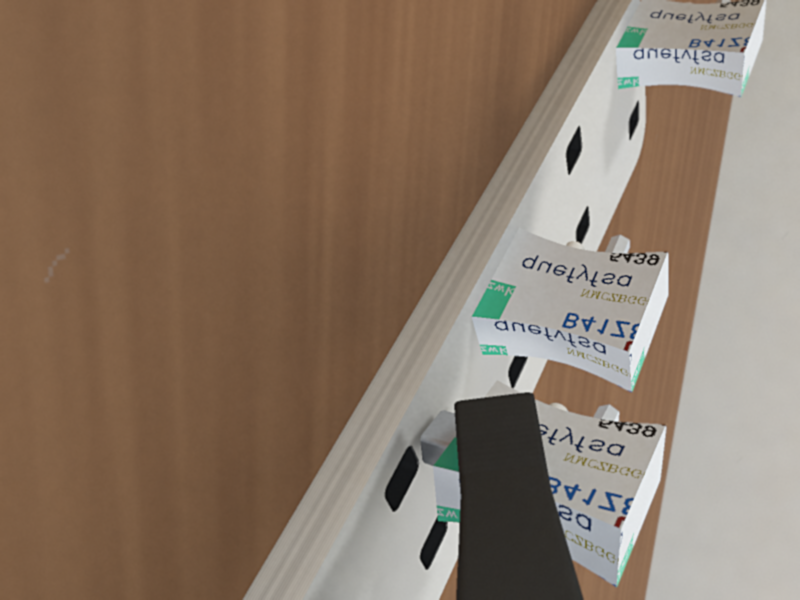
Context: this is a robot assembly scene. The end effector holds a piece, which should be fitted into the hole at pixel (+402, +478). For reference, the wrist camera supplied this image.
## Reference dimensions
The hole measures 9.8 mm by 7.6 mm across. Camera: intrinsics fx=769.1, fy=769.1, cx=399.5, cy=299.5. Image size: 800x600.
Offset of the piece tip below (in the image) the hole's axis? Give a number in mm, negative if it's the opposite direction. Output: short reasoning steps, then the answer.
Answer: Tip at (432, 435), hole at (402, 478)
Gap along the axis ≈ 1.7 mm
Pushed straight in, it lands at (424, 433)
Its miss has a component of 49.9 px toward the top of the picture
Scale that way ≈ 5.92 px/mm
Offset = 49.9 / 5.92 = 8.4 mm
Final answer: -8.4
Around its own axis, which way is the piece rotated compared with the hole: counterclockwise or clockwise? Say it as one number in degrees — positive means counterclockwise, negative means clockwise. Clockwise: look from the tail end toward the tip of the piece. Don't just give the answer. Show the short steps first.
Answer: Across its tip, its midline runs from (421, 450) to (443, 421)
Matched to the hole, that would run from (422, 455) to (442, 416)
So it's rolled about 19° clockwise
Final answer: -19
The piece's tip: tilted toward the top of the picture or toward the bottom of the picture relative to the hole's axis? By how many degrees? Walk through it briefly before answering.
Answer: Tip at (432, 435)
30 mm back along its center line: (603, 489)
If it were straight, that would be at (602, 489)
The difference has a component of 0.1 px toward the top of the picture
At about 6.54 px/mm, that's 0.1 / 6.54 = 0.0 mm
Its tail end leans asin(0.0 / 30) = 0° that way
Final answer: 0°
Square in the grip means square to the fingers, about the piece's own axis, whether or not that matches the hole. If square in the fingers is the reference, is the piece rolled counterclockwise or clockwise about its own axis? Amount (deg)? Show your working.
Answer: Across its tip, its midline runs from (421, 450) to (443, 421)
Square in the fingers, that would run from (421, 453) to (443, 418)
So it's rolled about 11° clockwise
Final answer: Clockwise, 11°
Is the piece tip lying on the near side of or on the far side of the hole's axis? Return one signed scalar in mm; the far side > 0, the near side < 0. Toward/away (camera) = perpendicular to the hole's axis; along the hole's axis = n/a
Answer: 2.9
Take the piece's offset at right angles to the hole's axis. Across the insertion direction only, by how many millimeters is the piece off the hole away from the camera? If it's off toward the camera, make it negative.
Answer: +2.9 mm
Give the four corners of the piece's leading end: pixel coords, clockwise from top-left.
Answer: (442, 408), (444, 435), (422, 463), (419, 436)
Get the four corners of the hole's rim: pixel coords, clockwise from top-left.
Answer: (409, 442), (420, 465), (395, 514), (383, 493)
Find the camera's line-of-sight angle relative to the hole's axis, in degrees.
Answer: 65°
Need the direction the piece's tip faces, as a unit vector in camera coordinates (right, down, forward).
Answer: [-0.86, -0.19, 0.47]
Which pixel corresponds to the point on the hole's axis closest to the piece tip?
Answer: (411, 481)
